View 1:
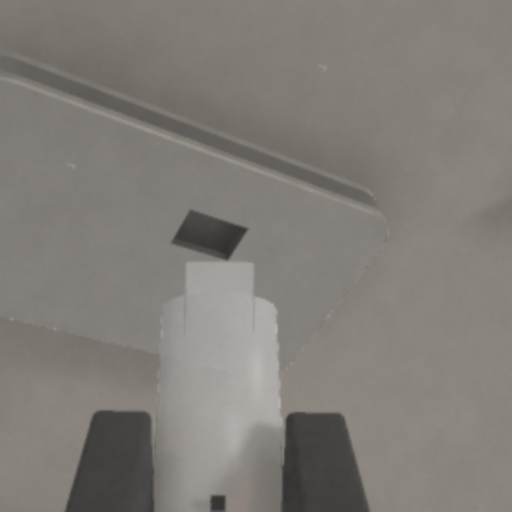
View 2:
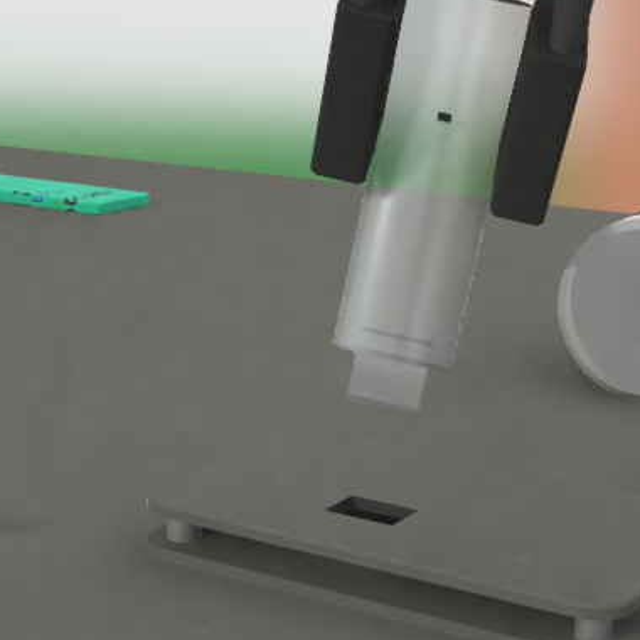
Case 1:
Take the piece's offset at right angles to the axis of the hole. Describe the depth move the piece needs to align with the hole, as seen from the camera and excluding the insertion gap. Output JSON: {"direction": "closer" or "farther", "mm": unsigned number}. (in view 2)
{"direction": "farther", "mm": 7.0}

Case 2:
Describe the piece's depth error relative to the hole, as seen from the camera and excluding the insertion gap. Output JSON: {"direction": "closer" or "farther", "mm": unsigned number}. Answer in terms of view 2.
{"direction": "closer", "mm": 7.0}

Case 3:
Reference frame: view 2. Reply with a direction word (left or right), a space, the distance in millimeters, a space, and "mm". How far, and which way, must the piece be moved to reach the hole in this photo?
left 1.1 mm

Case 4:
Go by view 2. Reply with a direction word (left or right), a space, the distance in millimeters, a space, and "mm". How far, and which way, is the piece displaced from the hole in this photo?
right 1.1 mm

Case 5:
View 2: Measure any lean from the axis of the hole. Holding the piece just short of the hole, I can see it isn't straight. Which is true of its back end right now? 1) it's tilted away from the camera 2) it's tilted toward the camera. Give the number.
1

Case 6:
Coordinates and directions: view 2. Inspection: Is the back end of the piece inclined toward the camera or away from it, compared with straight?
The back end is inclined 8° away from the camera.

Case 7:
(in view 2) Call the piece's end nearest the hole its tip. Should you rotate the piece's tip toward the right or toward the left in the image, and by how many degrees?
Toward the right, 11°

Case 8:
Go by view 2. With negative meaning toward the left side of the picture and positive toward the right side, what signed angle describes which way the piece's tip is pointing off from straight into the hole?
-11°
